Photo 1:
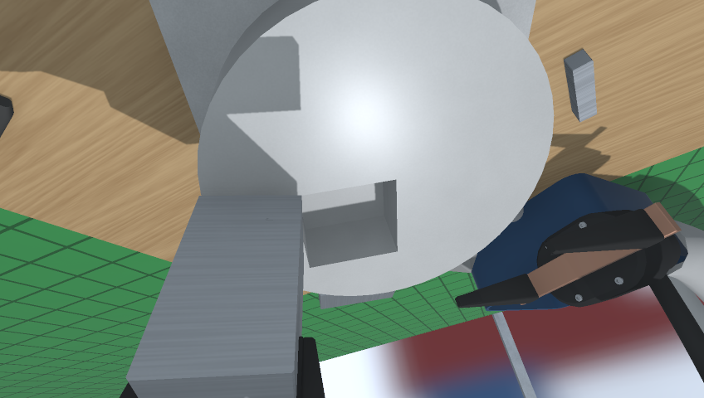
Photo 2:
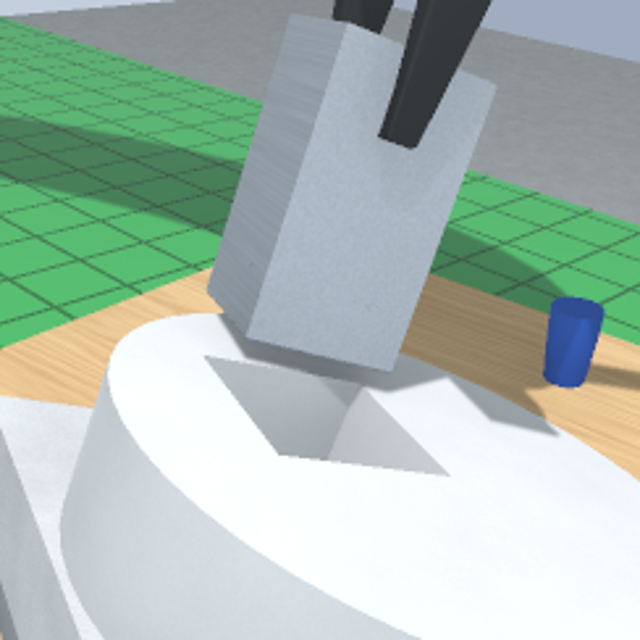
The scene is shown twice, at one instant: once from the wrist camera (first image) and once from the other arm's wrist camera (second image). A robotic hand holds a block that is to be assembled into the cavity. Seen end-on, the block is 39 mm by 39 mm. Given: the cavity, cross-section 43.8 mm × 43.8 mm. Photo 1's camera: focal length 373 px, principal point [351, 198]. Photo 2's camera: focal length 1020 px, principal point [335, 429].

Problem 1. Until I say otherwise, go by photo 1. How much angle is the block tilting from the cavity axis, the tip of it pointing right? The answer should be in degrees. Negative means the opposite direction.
5

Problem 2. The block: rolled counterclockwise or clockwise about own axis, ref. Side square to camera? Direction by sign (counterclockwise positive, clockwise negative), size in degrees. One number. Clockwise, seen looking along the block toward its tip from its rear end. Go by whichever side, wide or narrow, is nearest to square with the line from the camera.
13

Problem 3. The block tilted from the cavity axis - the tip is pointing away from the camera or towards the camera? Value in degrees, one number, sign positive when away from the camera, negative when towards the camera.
0

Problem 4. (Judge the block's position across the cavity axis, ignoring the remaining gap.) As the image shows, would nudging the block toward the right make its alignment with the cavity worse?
No

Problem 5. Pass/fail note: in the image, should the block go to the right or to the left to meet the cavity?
To the right

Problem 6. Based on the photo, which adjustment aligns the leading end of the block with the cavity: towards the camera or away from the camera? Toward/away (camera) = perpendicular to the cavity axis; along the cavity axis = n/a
away

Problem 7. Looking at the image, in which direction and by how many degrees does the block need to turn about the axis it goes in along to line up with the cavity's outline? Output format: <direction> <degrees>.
counterclockwise 8

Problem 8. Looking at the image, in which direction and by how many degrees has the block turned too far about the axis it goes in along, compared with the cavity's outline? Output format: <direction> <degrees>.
clockwise 8
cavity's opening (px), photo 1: [350, 226]
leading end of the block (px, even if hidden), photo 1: [256, 231]
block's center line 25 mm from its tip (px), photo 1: [247, 277]
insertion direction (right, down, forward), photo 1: [-0.17, -0.60, 0.78]
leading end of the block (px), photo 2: [295, 331]
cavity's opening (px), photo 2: [324, 414]
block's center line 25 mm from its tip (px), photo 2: [326, 237]
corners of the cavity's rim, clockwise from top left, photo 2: [202, 354], [359, 383], [451, 476], [278, 454]
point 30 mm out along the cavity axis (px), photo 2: [375, 290]
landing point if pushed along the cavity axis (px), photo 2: [290, 344]
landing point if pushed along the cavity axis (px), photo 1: [256, 226]
